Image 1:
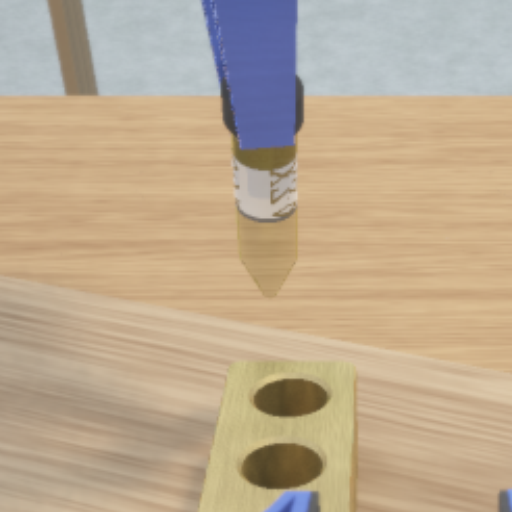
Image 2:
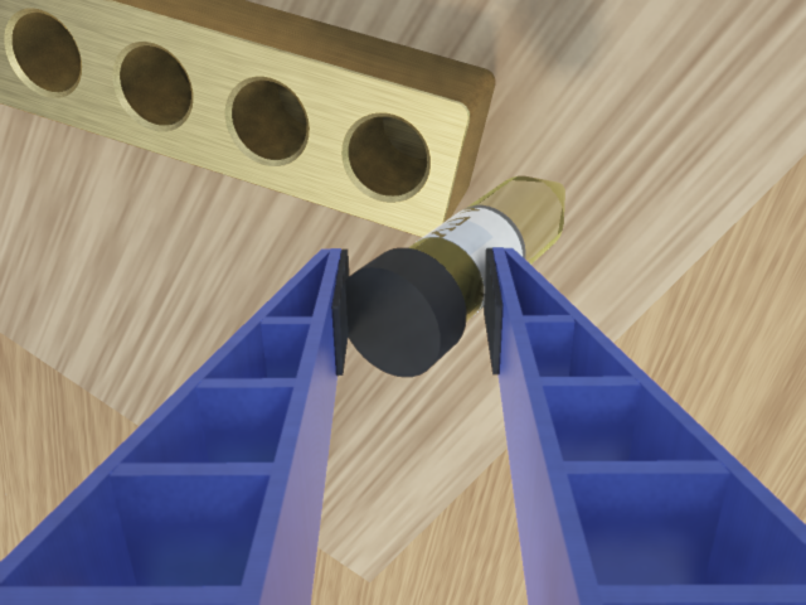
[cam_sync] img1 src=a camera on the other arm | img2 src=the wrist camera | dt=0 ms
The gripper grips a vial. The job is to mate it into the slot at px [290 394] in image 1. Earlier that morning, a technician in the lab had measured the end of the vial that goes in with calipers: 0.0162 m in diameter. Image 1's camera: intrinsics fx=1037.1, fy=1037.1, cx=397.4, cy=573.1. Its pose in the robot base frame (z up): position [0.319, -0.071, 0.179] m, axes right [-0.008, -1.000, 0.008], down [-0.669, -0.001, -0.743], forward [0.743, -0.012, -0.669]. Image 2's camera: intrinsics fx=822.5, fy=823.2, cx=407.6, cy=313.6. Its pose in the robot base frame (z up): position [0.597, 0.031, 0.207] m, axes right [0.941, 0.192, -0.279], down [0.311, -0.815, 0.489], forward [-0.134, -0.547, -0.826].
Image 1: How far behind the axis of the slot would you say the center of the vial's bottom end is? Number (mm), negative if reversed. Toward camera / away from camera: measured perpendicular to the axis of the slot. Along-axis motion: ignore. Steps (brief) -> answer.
Image 1: tip at (269, 293), slot at (290, 394)
Image 2: tip at (556, 190), slot at (385, 159)
Let g be the gap along the axis, d the offset away from image 1's camera, and s the offset to the right in image 1
s ≈ -3.5 mm
In image 1 it looks 28.8 mm out along the axis: 0.85 g + 0.53 d = 28.8
In image 2 it looks 31.5 mm across the axis (right is positive): 0.82 d + 0.58 s = 31.5
Solving: g = 8.4 mm, d = 40.9 mm
So: 40.9
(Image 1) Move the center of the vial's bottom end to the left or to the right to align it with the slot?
Right
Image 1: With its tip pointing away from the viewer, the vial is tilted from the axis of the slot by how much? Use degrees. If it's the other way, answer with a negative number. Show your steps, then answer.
If it were straight, the vial would be seen about 63° from end-on
It's seen about 47° from end-on
Its tail end leans 63 - 47 = 16° toward the viewer, so its tip points away from the viewer
So: 16
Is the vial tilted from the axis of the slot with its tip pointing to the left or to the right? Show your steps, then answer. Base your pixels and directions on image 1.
Tip at (269, 293)
30 mm back along its center line: (266, 207)
If it were straight, that would be at (261, 190)
The difference has a component of 3.8 px to the right
At about 3.78 px/mm, that's 3.8 / 3.78 = 1.0 mm
Its tail end leans asin(1.0 / 30) = 2° that way, so its tip points to the left
So: Left
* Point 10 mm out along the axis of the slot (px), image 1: (288, 360)
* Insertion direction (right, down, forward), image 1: [-0.01, 0.74, 0.67]
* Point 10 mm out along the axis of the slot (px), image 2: (372, 173)
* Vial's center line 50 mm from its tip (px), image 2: (435, 286)
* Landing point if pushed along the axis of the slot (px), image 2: (561, 177)
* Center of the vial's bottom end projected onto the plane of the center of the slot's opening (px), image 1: (272, 319)
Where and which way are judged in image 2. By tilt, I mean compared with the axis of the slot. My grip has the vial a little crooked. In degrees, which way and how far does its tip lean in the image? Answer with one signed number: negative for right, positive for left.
-17°
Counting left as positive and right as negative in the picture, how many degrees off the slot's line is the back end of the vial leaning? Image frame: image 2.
17°
